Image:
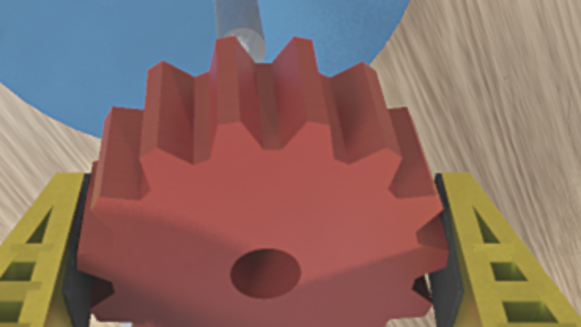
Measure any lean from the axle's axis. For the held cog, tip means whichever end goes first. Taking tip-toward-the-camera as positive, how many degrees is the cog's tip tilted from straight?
2 degrees

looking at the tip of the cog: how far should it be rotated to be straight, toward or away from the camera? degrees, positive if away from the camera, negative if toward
+2°

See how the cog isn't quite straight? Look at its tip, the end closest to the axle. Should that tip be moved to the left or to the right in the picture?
Left

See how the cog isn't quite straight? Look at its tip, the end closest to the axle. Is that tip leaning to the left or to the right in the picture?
Right
